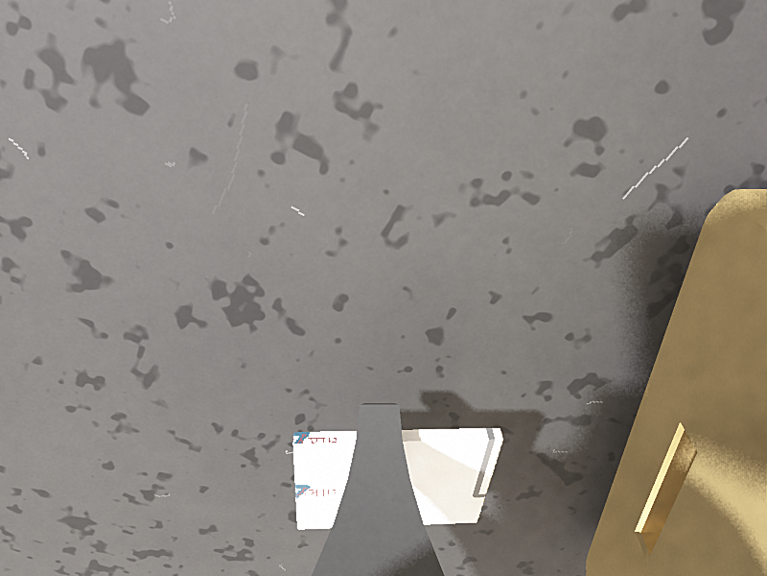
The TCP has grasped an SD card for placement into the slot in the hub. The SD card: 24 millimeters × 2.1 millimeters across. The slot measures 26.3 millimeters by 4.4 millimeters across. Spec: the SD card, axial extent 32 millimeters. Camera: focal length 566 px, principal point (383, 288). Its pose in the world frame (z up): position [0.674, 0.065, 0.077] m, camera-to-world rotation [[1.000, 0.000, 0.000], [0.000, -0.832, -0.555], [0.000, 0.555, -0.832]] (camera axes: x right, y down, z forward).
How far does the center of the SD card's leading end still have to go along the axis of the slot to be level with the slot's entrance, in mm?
27.0 mm

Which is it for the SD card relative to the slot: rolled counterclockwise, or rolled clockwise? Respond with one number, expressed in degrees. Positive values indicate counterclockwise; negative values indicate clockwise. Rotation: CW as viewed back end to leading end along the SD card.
-4.5

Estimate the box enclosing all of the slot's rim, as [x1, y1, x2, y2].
[637, 428, 694, 556]

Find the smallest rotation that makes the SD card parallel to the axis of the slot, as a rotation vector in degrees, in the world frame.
[0, -5, 3]

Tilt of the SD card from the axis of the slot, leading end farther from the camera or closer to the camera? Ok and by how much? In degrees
Farther, 5.6°

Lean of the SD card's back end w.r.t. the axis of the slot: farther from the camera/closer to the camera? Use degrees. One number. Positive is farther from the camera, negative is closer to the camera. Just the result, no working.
-5.6

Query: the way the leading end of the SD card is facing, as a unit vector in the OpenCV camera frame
[0.99, 0.01, 0.10]

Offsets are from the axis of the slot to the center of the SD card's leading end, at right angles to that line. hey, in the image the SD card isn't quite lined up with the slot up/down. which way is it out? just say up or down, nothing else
up

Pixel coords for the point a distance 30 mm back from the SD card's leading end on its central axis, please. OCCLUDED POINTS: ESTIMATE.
(308, 483)

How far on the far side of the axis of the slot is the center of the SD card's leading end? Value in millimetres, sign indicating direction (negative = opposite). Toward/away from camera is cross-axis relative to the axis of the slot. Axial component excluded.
+3.8

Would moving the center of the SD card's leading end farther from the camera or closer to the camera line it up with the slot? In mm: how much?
Closer, 3.8 mm

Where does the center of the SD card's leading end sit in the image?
(488, 478)

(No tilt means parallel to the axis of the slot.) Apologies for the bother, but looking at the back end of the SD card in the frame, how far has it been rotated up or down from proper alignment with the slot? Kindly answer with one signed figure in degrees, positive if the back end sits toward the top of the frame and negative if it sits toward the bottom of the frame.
-1.7°

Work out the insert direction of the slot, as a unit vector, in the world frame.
[1.00, 0.00, 0.00]

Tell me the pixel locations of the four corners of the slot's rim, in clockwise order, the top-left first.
(680, 428), (694, 451), (646, 556), (637, 532)

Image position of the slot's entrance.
(662, 496)

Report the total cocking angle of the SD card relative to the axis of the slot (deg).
5.9°
